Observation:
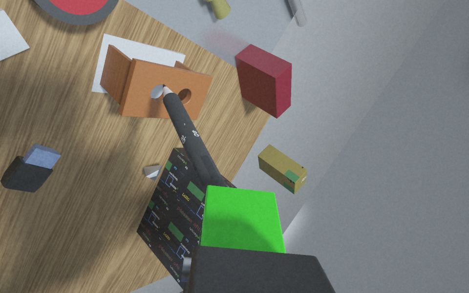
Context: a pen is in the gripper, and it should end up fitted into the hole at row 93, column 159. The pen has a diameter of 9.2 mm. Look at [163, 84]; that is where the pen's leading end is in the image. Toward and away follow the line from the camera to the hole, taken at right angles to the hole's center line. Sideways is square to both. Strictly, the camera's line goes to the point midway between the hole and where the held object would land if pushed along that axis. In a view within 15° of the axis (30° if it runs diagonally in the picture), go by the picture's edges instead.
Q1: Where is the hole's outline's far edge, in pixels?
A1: [165, 98]

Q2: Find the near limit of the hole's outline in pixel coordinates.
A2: [153, 89]

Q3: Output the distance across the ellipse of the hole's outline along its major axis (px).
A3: 19 px

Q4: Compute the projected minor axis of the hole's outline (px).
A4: 15 px

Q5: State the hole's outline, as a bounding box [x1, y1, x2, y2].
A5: [151, 85, 167, 102]

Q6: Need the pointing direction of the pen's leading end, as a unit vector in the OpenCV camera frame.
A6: [-0.40, -0.62, 0.68]

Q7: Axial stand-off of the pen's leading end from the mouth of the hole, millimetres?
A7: 7.8 mm

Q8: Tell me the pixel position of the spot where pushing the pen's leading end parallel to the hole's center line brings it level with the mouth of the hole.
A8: [156, 79]

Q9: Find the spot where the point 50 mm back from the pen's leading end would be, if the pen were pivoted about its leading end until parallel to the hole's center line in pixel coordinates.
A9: [215, 125]

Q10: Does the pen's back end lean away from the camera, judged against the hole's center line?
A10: no

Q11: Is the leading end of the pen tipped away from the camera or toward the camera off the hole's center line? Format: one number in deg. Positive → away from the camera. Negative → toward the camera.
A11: 11.8

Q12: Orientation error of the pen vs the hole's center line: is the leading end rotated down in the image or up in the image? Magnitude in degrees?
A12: up, 13.2 degrees

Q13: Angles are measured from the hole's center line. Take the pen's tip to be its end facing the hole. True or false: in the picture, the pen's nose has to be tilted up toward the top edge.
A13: False

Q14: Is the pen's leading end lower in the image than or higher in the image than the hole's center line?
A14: higher

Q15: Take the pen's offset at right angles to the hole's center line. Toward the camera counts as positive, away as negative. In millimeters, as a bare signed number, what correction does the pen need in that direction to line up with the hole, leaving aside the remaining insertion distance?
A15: -8.3

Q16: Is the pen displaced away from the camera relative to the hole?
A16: No
